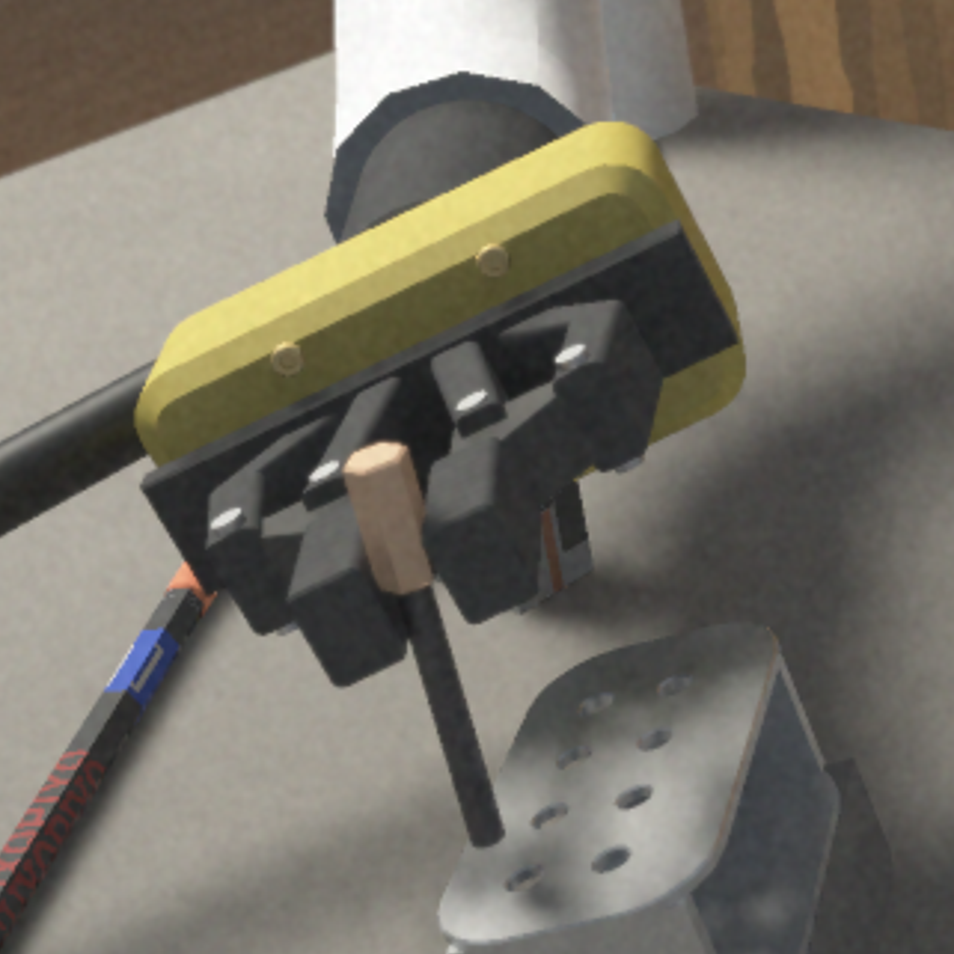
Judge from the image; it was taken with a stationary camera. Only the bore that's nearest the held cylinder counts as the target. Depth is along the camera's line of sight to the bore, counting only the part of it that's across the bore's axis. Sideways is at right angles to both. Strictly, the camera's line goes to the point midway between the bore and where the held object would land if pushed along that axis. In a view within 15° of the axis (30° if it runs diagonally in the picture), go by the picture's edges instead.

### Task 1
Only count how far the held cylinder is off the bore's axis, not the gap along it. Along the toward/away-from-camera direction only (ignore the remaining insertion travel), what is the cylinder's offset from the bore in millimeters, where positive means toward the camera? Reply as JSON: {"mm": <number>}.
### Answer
{"mm": 1.5}
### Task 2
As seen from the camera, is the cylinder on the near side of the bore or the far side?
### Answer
near
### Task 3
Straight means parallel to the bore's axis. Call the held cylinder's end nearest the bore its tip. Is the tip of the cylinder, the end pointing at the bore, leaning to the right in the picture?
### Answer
No
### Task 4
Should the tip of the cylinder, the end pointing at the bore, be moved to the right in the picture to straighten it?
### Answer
Yes
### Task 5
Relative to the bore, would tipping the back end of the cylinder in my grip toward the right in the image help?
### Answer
No
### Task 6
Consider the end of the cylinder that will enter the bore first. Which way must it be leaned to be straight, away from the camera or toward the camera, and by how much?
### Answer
Toward the camera, 3°
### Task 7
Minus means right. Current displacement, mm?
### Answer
2.0 mm
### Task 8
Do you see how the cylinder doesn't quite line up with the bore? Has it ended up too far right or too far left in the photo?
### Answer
It's ended up too far left.
